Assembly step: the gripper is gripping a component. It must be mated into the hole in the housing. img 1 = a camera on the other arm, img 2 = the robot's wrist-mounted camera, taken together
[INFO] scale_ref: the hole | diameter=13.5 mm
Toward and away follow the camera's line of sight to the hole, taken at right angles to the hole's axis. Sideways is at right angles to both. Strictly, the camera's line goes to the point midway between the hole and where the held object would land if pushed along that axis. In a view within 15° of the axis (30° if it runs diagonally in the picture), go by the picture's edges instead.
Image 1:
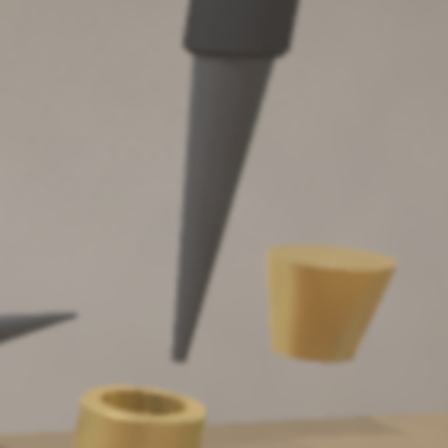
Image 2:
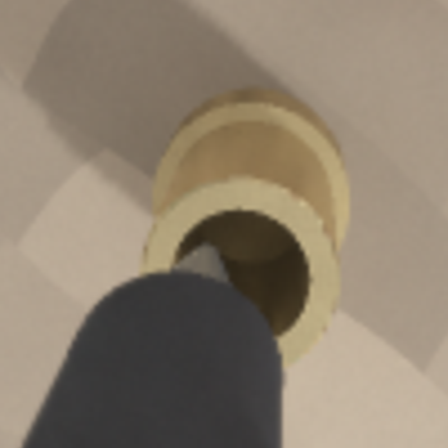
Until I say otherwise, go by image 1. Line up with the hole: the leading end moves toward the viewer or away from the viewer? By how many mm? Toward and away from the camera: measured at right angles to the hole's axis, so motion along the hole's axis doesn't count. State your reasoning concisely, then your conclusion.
Leading end at (178, 361), hole at (143, 402)
Gap along the axis ≈ 7.0 mm
Pushed straight in, it lands at (171, 403)
Its miss has a component of 3.0 px away from the viewer
Scale that way ≈ 1.71 px/mm
Offset = 3.0 / 1.71 = 1.8 mm
Answer: 1.8 mm toward
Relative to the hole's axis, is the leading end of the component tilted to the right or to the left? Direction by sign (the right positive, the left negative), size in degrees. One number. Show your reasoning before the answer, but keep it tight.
Leading end at (178, 361)
50 mm back along its center line: (237, 35)
If it were straight, that would be at (237, 35)
The difference has a component of 0.0 px to the right
At about 7.27 px/mm, that's 0.0 / 7.27 = 0.0 mm
Its tail end leans asin(0.0 / 50) = 0° that way
Answer: 0
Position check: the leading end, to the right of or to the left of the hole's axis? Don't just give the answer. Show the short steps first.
Leading end at (178, 361), hole at (143, 402)
Gap along the axis ≈ 7.0 mm
Pushed straight in, it lands at (171, 403)
Its miss has a component of 27.3 px to the right
Scale that way ≈ 6.58 px/mm
Offset = 27.3 / 6.58 = 4.1 mm
Answer: Right
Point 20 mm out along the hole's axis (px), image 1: (164, 281)
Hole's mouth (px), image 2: (240, 279)
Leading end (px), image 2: (205, 256)
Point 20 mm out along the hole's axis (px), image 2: (234, 322)
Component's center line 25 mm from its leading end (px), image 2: (192, 311)
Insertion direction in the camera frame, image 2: [-0.03, -0.34, 0.94]
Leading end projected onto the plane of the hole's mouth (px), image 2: (209, 244)
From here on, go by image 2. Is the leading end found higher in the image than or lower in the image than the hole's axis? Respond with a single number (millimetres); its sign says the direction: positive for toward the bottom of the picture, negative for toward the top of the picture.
-3.5
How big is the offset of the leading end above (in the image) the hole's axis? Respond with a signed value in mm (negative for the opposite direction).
3.5
